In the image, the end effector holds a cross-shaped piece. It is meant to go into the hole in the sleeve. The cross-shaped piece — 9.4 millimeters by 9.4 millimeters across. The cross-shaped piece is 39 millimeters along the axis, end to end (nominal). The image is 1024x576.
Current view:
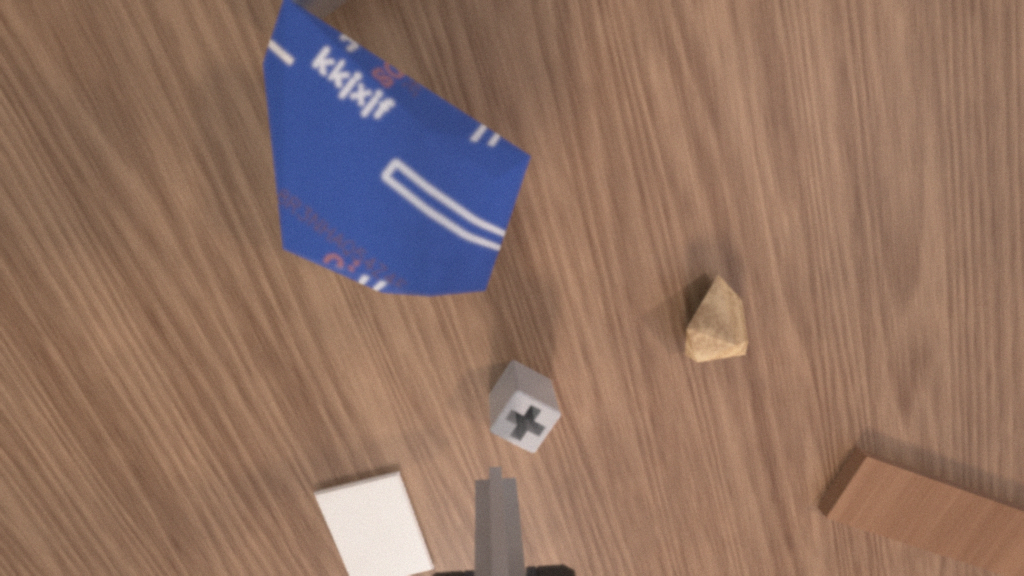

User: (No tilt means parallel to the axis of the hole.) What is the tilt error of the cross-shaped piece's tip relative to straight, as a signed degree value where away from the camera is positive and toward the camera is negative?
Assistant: -2°

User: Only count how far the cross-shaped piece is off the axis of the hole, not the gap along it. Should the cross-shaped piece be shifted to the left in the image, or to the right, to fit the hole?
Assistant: It should be shifted to the right.

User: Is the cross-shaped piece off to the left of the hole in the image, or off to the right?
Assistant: It's off to the left.

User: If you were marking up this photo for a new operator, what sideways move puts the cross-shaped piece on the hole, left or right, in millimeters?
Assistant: Right, 8 mm

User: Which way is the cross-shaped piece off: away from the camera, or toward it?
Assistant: away

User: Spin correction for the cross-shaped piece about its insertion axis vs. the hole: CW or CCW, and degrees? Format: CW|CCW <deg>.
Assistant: CW 33
